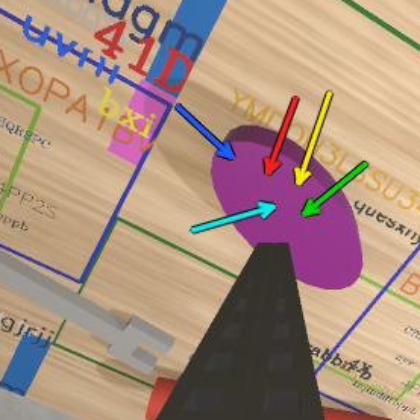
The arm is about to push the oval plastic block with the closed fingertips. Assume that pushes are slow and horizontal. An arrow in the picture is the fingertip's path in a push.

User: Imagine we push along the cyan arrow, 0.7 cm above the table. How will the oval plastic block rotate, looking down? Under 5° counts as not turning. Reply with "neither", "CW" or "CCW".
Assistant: neither
